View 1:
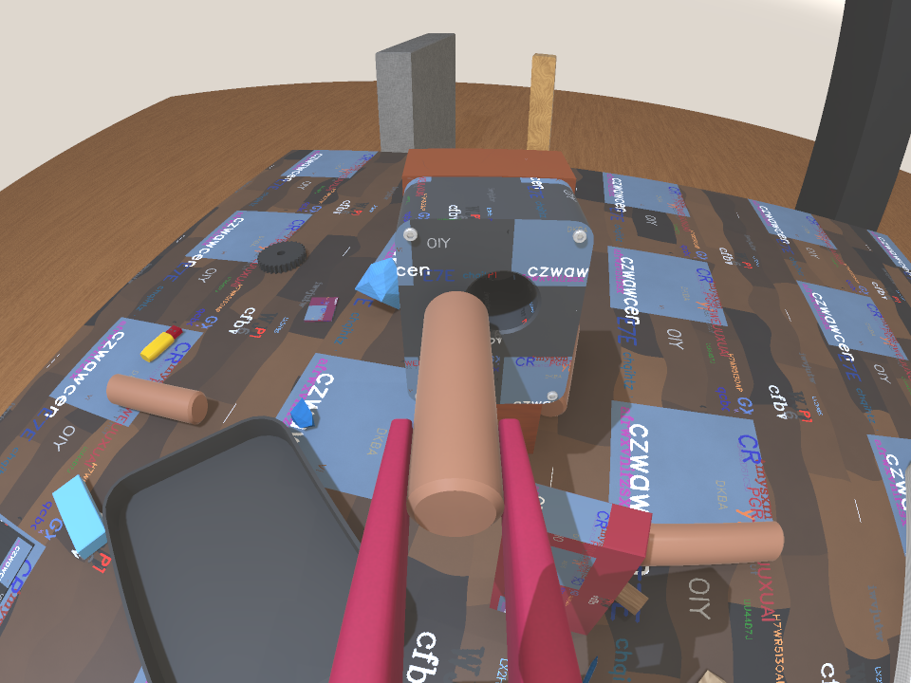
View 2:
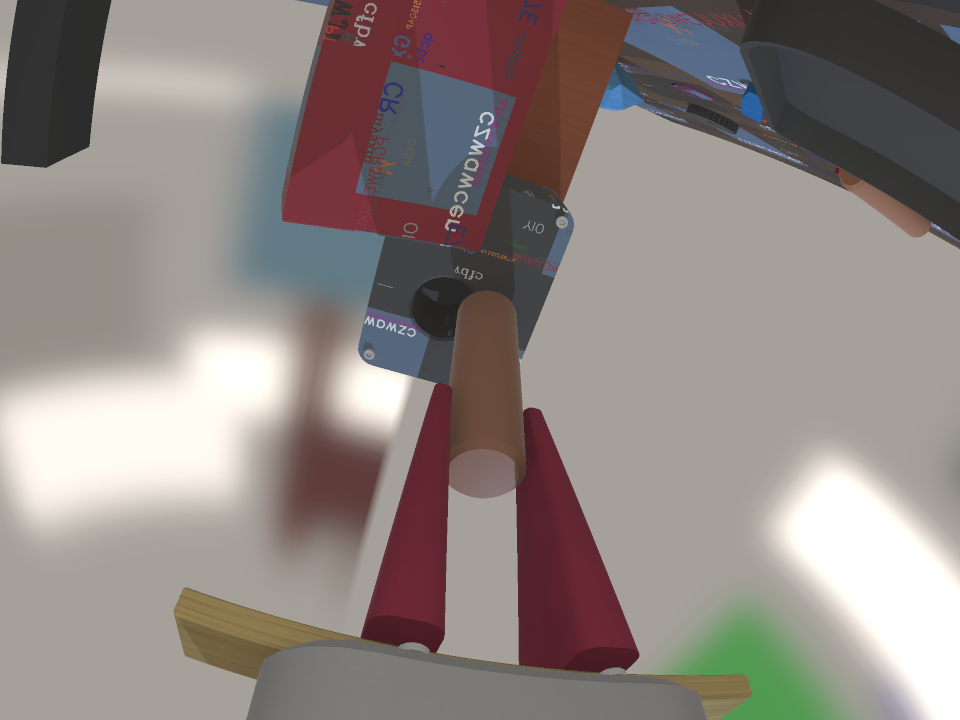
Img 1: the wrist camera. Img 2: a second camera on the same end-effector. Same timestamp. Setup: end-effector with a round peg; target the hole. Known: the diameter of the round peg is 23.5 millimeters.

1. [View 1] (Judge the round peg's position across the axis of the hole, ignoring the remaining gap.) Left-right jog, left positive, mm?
-17.1 mm

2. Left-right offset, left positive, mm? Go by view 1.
17.1 mm

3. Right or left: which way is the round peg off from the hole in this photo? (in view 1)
It's off to the left.

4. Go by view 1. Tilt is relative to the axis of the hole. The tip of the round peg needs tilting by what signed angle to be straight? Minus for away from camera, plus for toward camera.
+5°

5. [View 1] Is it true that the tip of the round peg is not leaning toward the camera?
Yes

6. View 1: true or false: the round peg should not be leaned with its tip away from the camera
true

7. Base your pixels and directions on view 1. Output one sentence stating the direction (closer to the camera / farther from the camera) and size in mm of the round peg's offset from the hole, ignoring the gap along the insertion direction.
The round peg is 2.7 mm farther from the camera.
